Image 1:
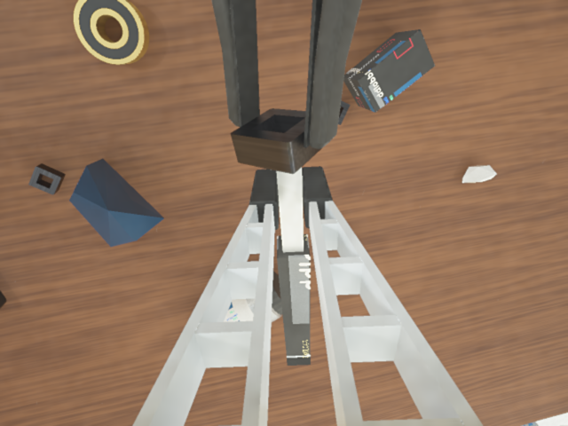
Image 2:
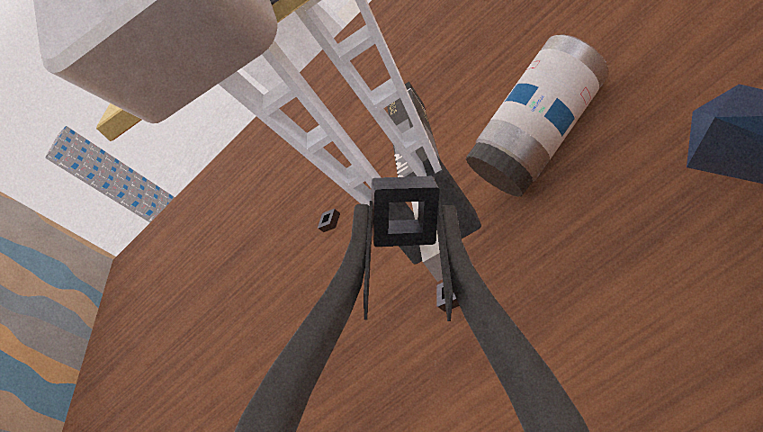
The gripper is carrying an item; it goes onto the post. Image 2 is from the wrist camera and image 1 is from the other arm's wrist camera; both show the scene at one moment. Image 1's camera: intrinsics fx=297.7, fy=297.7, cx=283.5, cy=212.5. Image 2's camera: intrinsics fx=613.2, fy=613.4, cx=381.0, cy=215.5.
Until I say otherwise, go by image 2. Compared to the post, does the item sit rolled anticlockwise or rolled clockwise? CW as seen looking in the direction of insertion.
Clockwise

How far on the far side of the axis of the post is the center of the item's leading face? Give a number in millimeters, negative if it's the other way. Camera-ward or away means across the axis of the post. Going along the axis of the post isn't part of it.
-25.2

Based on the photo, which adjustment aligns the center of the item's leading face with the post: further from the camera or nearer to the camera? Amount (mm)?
25.2 mm further

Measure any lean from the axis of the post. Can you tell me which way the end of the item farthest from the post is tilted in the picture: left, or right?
Right

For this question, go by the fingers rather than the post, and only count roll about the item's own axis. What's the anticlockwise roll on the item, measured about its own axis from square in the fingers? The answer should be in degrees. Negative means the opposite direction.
-1

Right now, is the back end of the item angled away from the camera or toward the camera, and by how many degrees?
Toward the camera, 2 degrees

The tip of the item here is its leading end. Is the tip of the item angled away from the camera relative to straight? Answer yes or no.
yes
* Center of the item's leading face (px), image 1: (283, 152)
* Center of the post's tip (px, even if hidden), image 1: (286, 122)
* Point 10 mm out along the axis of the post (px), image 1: (285, 92)
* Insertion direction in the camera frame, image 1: [0.05, 0.79, 0.61]
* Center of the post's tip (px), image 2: (442, 265)
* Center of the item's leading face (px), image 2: (401, 205)
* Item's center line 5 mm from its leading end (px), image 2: (404, 212)
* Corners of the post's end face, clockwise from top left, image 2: (422, 262), (448, 248), (462, 268), (437, 281)
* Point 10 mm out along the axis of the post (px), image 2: (447, 283)
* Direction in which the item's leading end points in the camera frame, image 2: [-0.12, -0.45, 0.88]
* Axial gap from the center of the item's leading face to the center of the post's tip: 1.6 mm
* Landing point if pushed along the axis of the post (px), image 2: (401, 202)
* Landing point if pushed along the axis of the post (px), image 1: (283, 158)
